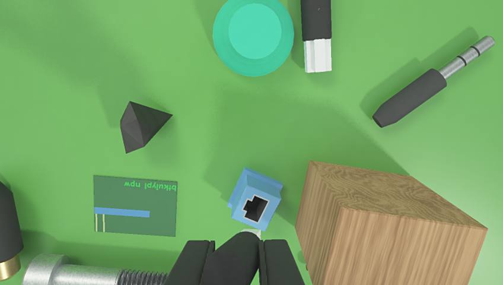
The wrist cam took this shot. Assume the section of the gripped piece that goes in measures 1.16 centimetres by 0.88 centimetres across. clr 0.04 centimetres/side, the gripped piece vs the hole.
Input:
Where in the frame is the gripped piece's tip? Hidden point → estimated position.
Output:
[252, 244]
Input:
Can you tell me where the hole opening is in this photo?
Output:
[256, 209]
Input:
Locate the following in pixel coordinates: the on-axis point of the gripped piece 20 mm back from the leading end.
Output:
[243, 254]
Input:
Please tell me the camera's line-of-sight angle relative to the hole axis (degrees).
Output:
25
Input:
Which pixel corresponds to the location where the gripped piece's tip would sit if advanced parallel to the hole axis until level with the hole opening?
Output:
[250, 206]
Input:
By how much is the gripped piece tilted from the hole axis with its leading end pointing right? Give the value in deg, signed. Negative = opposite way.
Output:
8
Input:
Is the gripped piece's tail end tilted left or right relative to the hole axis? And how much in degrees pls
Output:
8 degrees left
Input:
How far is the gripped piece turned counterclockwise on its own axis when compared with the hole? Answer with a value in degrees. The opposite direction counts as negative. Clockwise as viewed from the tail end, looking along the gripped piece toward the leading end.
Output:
24
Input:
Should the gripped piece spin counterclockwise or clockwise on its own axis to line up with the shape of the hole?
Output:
clockwise
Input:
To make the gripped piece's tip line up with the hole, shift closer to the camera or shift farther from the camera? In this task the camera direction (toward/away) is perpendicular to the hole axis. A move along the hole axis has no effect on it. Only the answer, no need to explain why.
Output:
farther
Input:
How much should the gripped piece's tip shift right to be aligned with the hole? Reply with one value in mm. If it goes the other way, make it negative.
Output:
3
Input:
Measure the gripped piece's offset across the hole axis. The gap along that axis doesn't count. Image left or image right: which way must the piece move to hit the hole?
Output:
Image right
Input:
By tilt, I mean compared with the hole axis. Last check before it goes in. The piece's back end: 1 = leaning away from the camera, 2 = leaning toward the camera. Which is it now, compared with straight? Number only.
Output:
2
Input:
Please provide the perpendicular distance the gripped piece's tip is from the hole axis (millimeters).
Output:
3
